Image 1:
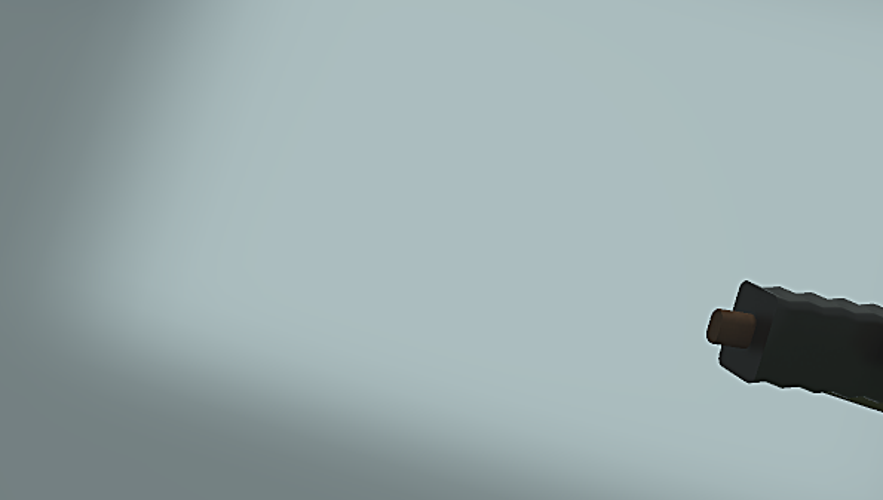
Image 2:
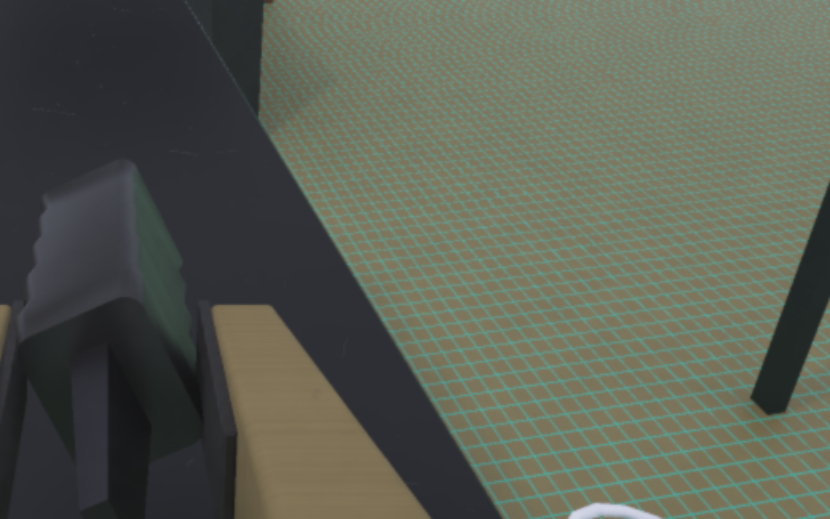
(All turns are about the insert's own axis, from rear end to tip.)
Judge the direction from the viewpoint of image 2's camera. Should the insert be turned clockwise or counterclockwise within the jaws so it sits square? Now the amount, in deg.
clockwise, 26 degrees
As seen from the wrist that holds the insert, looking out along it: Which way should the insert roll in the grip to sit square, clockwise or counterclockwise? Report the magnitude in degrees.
clockwise, 26 degrees
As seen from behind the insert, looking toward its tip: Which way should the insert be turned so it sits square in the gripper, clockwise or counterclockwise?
clockwise
